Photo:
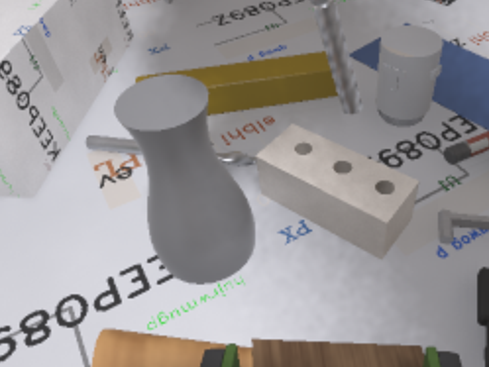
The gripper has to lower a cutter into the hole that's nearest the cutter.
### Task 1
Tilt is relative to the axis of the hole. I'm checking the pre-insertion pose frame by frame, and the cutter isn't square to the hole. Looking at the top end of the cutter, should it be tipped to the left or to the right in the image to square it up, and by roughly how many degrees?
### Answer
To the right, about 16°

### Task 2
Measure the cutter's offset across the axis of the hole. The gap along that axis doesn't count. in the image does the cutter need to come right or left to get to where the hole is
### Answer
left

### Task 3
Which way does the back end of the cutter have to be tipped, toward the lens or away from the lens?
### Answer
Toward the lens
